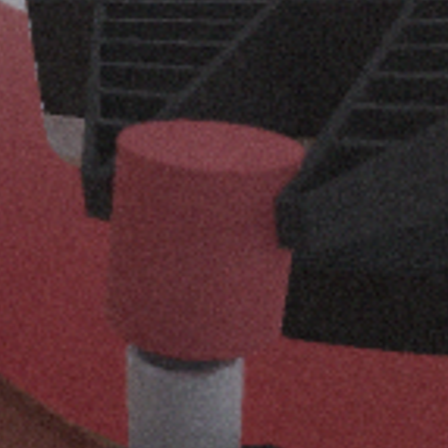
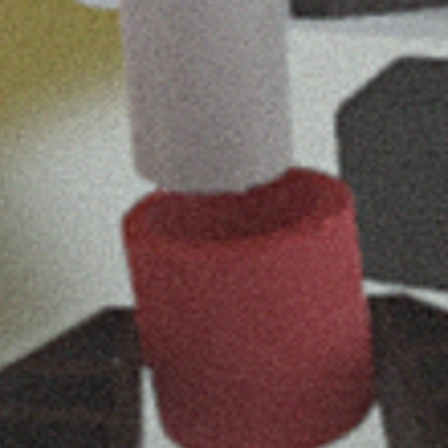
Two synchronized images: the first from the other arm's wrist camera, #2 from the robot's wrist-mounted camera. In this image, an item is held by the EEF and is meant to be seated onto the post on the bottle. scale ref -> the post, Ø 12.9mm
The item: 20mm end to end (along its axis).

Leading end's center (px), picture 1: (192, 320)
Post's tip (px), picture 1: (185, 349)
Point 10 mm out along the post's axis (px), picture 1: (185, 270)
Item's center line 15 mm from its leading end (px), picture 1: (206, 193)
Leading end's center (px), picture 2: (234, 205)
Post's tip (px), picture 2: (213, 162)
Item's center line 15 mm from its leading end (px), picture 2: (259, 354)
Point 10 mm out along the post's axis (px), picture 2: (221, 267)
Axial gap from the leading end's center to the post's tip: 4.5 mm
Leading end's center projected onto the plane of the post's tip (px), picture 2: (230, 156)
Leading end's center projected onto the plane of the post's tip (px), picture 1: (192, 355)
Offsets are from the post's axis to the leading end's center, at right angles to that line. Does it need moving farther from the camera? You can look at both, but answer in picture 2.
No.
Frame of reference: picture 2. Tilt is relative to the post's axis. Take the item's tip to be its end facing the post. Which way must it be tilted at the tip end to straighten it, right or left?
right
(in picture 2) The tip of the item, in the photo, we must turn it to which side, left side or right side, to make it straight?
right
